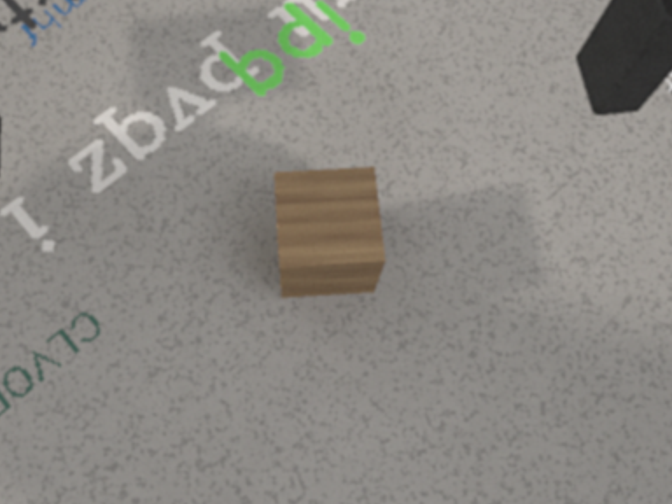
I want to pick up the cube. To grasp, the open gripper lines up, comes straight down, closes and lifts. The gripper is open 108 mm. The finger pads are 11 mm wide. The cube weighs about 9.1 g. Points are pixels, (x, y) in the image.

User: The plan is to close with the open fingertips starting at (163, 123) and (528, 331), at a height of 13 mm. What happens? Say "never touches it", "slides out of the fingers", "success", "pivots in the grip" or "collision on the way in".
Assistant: success
